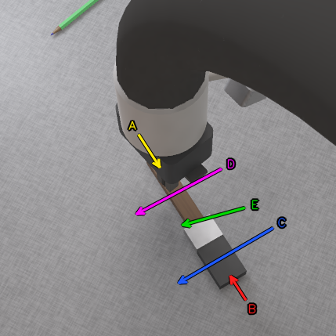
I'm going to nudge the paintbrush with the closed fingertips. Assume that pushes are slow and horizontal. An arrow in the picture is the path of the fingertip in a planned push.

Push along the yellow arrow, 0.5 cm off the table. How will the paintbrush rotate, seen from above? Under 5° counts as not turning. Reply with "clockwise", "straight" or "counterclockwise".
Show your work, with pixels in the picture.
The push goes from (138, 135) to (159, 166).
In the picture, it goes mostly down.
The center of mass is at (195, 221).
The push's line passes through the center of mass.
Pushing down, through the center of mass, slides it with almost no turn.
Answer: straight
